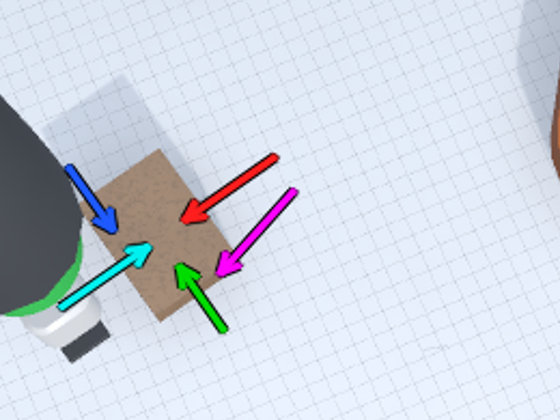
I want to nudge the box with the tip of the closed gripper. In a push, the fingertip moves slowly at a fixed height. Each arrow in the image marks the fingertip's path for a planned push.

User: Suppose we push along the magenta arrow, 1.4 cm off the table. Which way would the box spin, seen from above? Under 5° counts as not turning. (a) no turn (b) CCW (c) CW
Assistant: c
